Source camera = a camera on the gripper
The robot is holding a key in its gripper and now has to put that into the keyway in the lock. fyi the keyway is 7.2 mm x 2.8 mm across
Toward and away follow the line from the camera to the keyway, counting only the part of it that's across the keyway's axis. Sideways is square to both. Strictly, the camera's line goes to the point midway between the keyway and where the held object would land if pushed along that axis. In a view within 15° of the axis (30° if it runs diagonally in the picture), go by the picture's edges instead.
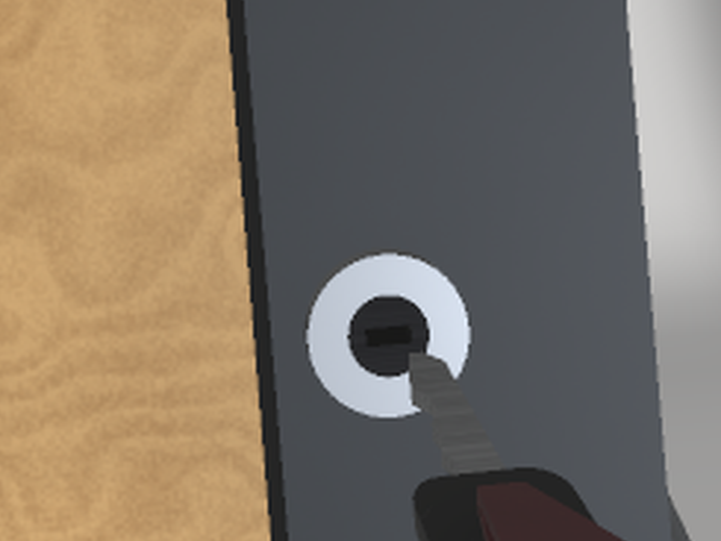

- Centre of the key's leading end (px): (417, 360)
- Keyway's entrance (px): (388, 335)
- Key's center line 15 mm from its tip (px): (448, 420)
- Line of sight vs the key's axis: 32°
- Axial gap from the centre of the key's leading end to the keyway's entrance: 7.6 mm
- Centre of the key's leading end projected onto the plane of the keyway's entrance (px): (403, 334)
